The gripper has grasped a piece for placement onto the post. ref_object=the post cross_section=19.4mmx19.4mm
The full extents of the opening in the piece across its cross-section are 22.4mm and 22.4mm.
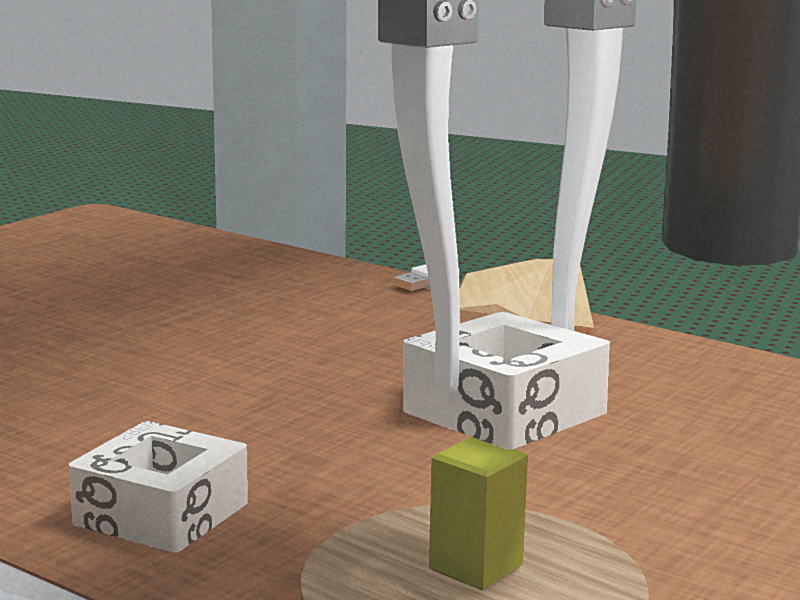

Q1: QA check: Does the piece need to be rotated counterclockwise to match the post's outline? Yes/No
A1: Yes
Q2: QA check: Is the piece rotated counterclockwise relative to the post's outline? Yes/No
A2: No
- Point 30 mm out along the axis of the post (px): (483, 352)
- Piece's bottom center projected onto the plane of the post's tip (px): (503, 453)
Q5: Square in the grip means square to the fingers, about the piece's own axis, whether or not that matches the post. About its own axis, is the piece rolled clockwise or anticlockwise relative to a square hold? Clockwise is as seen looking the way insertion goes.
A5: Anticlockwise
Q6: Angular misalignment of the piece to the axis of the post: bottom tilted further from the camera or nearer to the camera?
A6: Nearer
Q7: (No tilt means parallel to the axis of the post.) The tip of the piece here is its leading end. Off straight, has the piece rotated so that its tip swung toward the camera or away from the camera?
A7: Toward the camera
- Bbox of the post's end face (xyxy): [437, 435, 521, 470]
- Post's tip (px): (480, 452)
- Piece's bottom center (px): (505, 412)
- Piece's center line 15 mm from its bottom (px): (505, 361)
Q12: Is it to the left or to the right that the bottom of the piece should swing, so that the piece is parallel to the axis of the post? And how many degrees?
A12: 1.1° left
